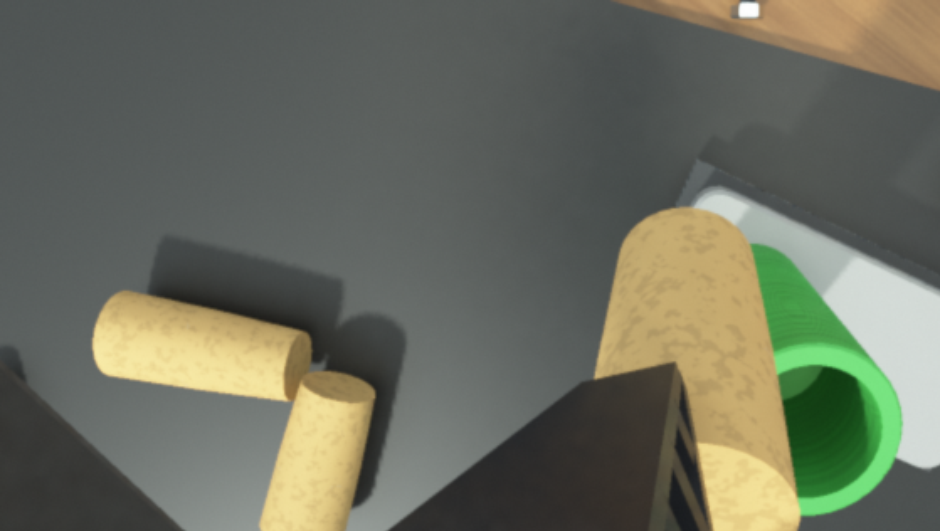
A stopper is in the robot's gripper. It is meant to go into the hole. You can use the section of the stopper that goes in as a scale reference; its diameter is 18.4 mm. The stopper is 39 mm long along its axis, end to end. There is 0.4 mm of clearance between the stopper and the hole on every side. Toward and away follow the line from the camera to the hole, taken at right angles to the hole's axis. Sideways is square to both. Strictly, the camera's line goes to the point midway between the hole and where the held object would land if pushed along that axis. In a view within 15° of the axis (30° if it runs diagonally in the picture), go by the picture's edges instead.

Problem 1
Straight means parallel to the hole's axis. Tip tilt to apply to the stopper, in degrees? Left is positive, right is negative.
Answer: +10°
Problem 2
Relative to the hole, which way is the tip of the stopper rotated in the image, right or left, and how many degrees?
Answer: Right, 10 degrees
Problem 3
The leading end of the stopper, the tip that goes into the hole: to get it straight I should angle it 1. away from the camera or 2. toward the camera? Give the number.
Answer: 1
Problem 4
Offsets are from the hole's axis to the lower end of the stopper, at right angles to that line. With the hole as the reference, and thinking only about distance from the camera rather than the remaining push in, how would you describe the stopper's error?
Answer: Closer to the camera than the target
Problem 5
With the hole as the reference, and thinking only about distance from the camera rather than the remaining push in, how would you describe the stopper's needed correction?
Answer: Further from the camera
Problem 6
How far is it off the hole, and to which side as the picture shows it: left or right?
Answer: 7.5 mm to the left
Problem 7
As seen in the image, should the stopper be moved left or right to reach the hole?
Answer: Right
